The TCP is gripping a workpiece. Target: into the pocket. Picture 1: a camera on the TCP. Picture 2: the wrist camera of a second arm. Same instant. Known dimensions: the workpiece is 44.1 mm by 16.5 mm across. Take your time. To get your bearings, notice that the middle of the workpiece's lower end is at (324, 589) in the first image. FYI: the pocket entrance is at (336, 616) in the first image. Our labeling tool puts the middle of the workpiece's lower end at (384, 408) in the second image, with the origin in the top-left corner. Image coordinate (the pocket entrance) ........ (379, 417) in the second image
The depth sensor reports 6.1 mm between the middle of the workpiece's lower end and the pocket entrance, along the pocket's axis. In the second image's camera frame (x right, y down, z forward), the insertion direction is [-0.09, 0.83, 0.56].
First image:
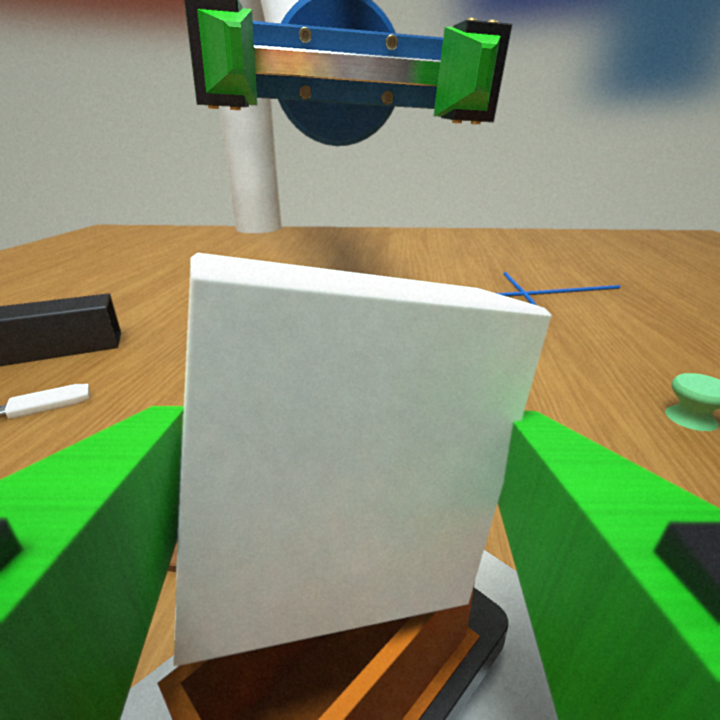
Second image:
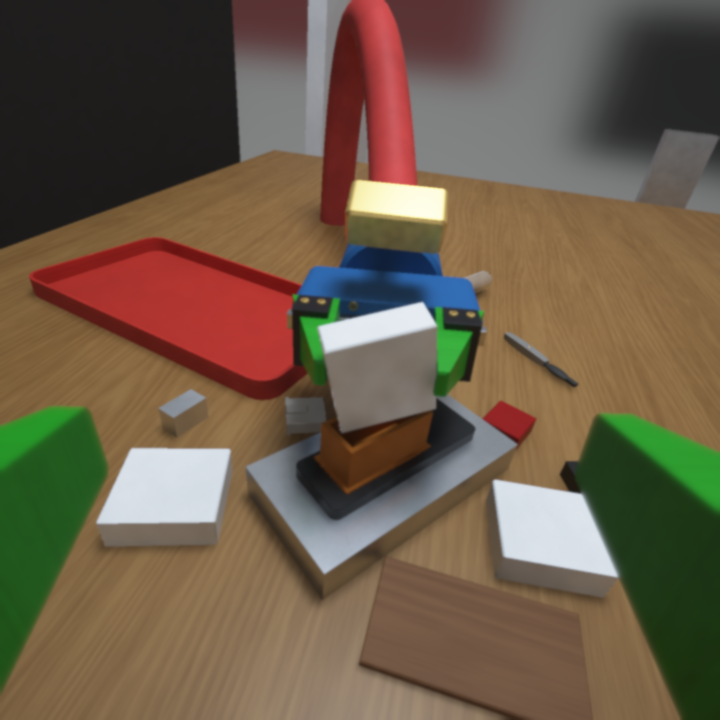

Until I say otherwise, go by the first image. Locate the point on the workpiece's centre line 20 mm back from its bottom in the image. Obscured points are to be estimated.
(342, 481)
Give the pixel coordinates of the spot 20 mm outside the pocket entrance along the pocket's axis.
(331, 530)
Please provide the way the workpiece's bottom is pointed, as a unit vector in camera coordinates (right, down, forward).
[-0.16, 0.95, 0.28]
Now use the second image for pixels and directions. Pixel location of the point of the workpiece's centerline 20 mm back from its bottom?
(381, 378)
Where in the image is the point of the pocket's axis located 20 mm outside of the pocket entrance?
(384, 383)
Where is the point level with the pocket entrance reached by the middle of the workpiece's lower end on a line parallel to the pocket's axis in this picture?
(382, 418)
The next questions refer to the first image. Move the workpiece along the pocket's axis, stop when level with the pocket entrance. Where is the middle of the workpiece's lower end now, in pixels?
(326, 613)
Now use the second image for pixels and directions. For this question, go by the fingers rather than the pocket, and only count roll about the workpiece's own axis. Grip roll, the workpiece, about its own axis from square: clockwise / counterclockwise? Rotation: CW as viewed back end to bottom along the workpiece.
counterclockwise
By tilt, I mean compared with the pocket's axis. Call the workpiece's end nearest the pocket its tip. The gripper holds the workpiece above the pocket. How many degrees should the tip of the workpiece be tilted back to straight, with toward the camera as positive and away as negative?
+11°
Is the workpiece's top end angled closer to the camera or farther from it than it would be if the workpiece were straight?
It's angled closer to the camera.
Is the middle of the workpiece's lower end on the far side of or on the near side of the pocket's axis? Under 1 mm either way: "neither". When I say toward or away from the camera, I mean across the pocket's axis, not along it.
neither
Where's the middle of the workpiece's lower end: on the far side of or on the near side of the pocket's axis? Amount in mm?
0 mm
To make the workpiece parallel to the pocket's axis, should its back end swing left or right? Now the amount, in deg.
right, 10°
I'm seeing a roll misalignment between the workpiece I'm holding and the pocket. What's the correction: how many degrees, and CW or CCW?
25° CCW
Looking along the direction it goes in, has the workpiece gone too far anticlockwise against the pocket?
No
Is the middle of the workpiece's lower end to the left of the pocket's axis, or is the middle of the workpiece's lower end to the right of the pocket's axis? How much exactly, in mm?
right, 2 mm
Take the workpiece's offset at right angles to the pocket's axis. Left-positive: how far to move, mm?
2 mm
